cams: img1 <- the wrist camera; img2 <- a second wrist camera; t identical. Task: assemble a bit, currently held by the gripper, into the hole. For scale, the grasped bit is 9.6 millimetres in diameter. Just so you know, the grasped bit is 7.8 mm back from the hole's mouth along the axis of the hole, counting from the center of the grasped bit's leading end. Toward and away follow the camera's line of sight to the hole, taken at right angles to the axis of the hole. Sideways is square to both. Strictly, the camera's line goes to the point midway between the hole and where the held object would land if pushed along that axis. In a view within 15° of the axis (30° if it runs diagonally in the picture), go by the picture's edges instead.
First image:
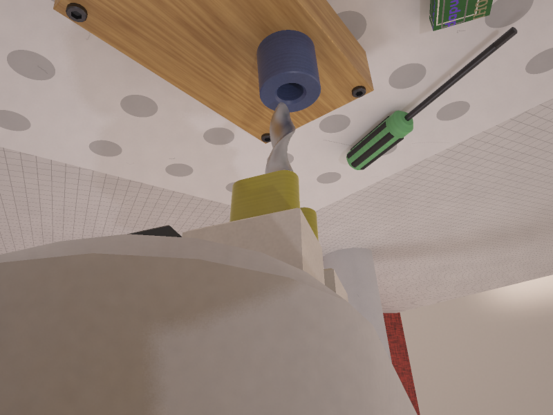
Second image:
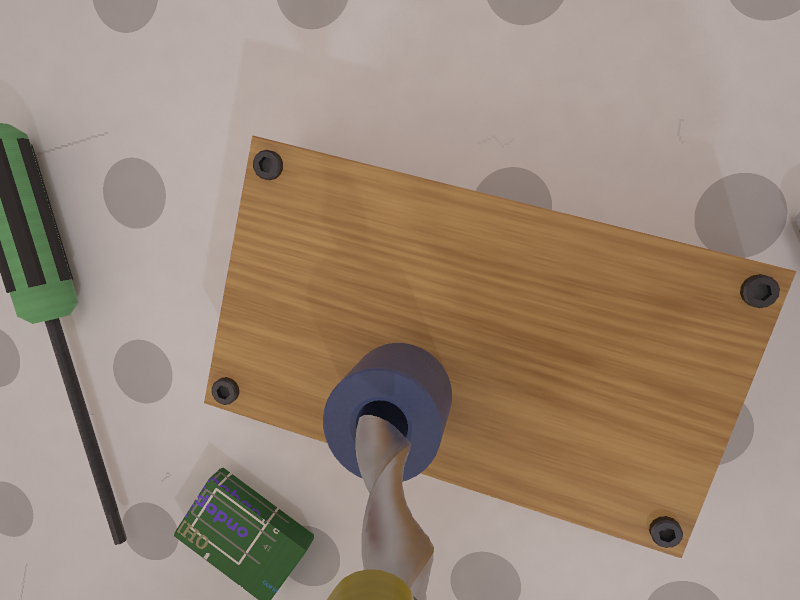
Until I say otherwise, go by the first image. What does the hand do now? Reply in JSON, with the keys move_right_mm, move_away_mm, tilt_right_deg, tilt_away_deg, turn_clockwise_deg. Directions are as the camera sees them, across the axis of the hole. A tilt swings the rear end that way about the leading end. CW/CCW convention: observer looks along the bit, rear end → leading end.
{"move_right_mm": 3.3, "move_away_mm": -0.7, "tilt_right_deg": 6, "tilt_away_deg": 18, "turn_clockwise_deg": 0}
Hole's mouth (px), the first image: (290, 94)
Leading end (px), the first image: (283, 112)
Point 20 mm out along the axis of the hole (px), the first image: (295, 137)
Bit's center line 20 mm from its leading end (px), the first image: (281, 146)
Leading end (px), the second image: (381, 430)
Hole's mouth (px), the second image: (380, 427)
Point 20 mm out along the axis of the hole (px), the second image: (353, 475)
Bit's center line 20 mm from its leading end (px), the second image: (391, 503)
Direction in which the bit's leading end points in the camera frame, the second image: [-0.11, -0.32, 0.94]
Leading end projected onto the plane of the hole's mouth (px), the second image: (389, 414)
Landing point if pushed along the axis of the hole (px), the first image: (282, 96)
